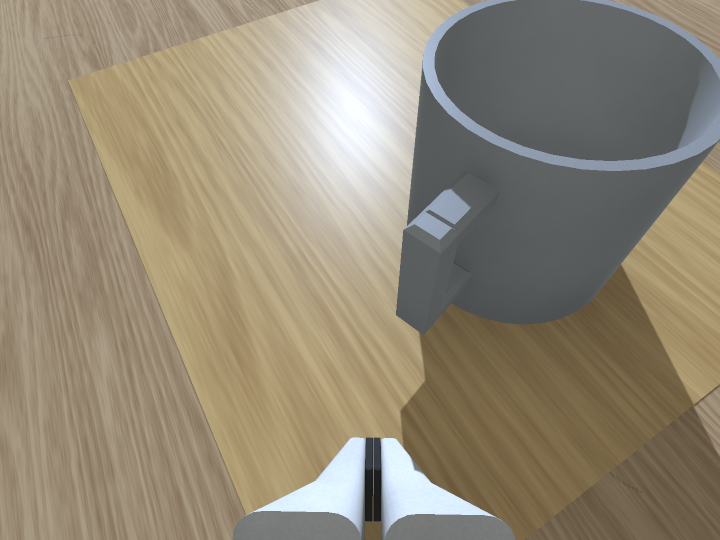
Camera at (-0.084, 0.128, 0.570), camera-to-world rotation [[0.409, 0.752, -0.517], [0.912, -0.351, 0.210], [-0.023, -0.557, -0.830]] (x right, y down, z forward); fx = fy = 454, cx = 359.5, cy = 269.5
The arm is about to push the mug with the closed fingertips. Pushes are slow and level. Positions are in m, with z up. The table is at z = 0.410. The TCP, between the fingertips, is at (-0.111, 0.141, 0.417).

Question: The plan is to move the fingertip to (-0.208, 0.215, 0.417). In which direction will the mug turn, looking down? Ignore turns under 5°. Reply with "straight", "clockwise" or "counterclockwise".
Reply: clockwise

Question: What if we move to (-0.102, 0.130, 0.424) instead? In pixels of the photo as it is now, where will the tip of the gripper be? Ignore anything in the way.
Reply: (351, 504)

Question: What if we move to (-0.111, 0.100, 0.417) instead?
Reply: (246, 522)

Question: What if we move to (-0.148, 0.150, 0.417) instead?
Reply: (352, 352)

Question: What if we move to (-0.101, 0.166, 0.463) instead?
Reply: (488, 417)

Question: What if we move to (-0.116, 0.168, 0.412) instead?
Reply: (436, 416)
